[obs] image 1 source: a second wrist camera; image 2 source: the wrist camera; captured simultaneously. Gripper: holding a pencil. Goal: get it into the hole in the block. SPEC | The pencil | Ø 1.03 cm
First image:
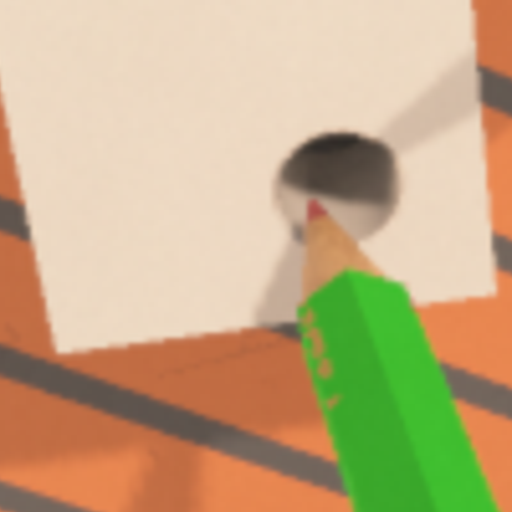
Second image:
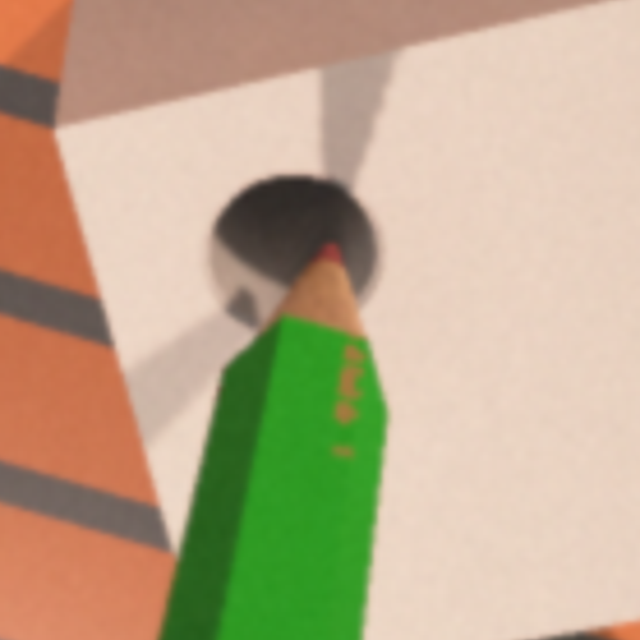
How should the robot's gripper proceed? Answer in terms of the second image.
Tilt the pencil's rear end 6° right, pivoting on its leading end. Shift the pencil 0.0025 m left and 0.0007 m away from the camera. Then push it straight in.
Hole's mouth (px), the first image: (339,192)
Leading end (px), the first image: (312,204)
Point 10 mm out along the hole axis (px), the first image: (348,243)
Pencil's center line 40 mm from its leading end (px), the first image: (402,453)
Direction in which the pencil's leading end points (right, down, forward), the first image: [-0.19, -0.51, 0.84]
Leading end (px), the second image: (330,250)
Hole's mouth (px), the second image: (292,254)
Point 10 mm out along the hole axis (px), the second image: (295,318)
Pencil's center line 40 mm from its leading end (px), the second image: (277,548)
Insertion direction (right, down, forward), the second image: [0.10, -0.44, 0.89]
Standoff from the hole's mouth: 0.0012 m
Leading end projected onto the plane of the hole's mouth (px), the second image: (329,242)
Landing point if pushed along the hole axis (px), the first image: (311,198)
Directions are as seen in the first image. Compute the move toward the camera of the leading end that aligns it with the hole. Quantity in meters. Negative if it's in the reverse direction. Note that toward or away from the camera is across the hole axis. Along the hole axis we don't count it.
0.0002
